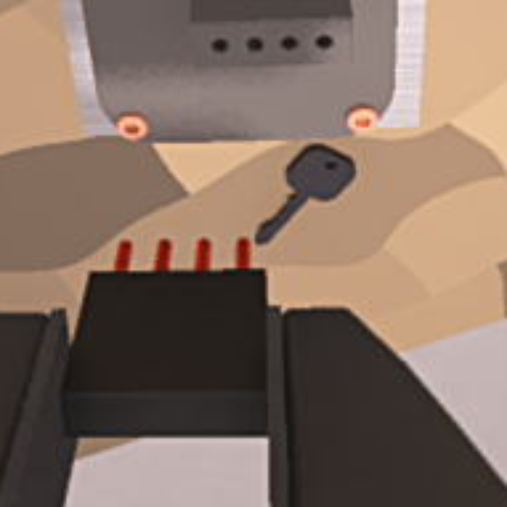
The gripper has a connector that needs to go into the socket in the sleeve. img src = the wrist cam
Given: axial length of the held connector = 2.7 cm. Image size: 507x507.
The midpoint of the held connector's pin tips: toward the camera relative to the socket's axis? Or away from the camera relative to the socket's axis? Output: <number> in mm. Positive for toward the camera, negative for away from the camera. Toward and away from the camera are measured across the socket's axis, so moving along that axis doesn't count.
-11.4
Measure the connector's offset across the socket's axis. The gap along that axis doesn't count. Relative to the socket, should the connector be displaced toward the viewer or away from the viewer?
Toward the viewer
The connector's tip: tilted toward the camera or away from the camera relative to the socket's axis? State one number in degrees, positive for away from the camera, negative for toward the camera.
11
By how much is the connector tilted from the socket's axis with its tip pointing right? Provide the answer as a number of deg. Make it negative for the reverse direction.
1
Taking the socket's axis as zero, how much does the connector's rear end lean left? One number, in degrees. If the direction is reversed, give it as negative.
1
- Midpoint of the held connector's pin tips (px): (184, 244)
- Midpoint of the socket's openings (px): (271, 45)
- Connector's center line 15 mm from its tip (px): (175, 329)
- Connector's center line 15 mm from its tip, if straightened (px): (177, 347)
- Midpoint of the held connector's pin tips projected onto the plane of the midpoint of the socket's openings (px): (193, 102)
